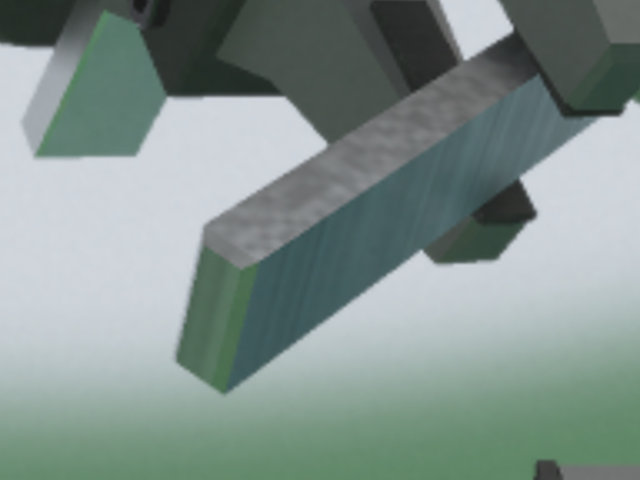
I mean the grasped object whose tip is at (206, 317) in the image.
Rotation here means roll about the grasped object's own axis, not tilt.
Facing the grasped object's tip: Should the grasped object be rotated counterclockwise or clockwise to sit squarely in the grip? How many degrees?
16 degrees clockwise

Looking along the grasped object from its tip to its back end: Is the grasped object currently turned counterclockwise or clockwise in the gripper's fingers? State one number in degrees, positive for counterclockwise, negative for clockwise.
16

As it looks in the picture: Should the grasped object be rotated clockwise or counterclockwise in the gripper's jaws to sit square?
clockwise
